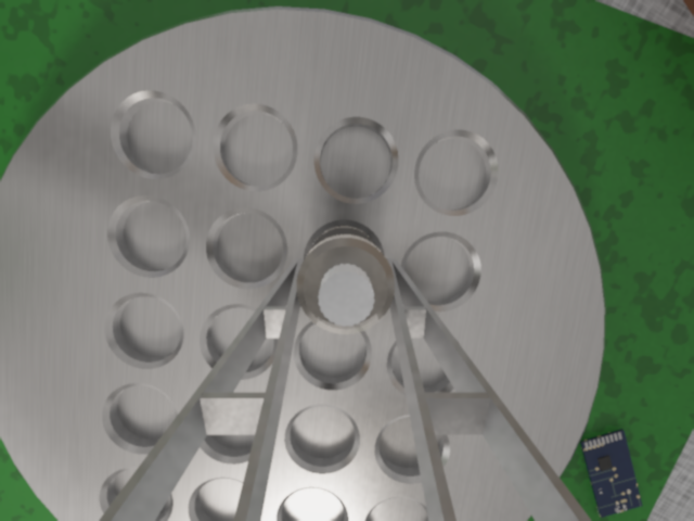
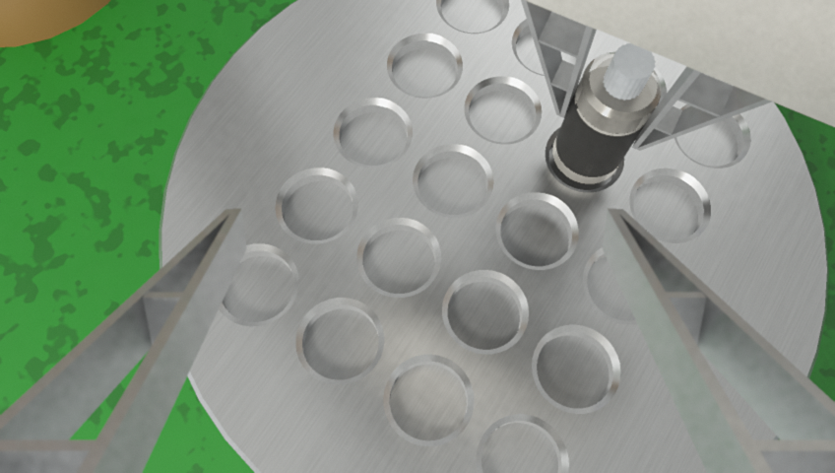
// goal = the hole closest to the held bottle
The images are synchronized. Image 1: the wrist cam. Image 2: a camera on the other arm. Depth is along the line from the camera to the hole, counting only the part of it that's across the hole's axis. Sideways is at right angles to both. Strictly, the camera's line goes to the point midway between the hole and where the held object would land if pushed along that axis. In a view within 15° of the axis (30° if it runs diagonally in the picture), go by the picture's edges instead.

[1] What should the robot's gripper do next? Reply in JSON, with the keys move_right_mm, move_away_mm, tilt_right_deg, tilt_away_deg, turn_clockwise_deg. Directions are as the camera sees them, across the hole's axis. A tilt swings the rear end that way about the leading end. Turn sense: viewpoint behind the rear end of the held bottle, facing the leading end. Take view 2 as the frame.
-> {"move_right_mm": 0.0, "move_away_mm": -0.2, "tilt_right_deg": -1, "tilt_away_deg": 0, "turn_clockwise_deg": 0}
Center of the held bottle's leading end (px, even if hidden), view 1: (344, 260)
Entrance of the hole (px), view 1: (344, 260)
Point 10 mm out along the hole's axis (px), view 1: (344, 264)
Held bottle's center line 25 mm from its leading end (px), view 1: (344, 271)
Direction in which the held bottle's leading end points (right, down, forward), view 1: [-0.01, -0.16, 0.99]
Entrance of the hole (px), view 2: (584, 156)
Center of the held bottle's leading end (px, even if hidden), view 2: (585, 155)
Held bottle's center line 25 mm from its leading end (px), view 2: (601, 123)
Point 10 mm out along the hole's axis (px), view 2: (590, 144)
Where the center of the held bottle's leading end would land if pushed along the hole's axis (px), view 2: (584, 155)
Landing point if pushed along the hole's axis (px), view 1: (344, 260)
